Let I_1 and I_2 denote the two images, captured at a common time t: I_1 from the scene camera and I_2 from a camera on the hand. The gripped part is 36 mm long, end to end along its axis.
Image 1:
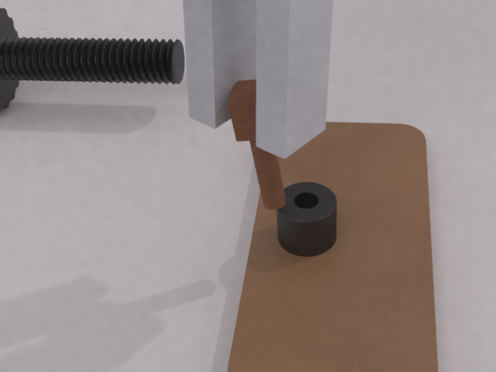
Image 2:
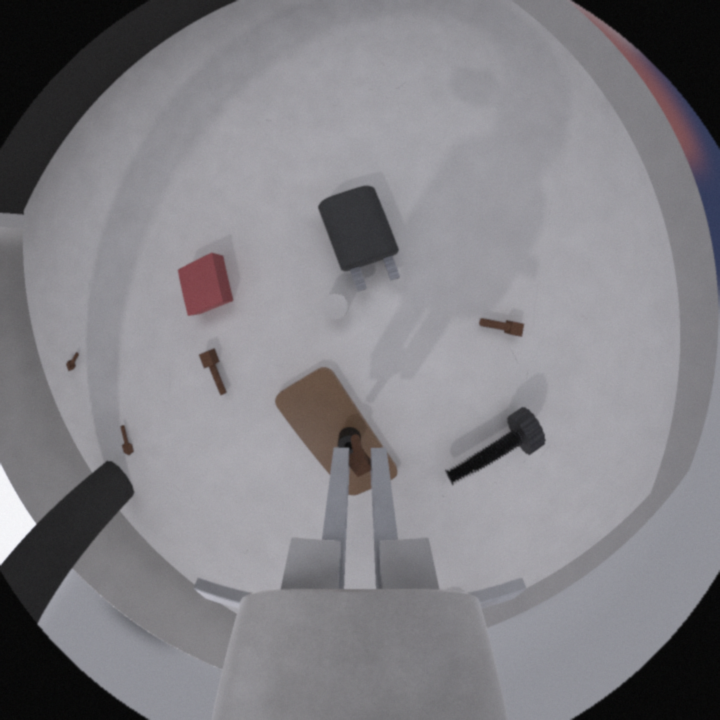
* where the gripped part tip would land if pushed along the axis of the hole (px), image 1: (275, 210)
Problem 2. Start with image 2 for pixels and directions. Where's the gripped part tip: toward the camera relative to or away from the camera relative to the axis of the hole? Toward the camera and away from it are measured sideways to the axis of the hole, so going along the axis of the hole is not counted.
toward
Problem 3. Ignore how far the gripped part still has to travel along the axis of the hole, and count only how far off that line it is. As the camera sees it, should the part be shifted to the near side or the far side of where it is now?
the far side
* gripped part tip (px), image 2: (355, 438)
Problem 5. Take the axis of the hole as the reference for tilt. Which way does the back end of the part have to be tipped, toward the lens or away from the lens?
Away from the lens
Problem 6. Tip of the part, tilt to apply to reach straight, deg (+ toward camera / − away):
3°
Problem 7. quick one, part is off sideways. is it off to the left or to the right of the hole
to the right
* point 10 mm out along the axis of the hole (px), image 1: (305, 172)
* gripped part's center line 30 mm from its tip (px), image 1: (255, 109)
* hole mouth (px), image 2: (349, 445)
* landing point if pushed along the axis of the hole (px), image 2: (355, 436)
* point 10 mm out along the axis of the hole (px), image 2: (348, 453)
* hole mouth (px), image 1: (306, 200)
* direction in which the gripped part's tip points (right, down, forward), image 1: [0.18, 0.77, 0.61]
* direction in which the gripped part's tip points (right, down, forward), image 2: [-0.11, -0.19, 0.98]
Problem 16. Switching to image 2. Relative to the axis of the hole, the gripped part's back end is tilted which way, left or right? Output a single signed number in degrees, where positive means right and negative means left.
6
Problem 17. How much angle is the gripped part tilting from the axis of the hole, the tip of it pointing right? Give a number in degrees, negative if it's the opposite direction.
-6
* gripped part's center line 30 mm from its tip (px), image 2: (360, 462)
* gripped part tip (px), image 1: (274, 202)
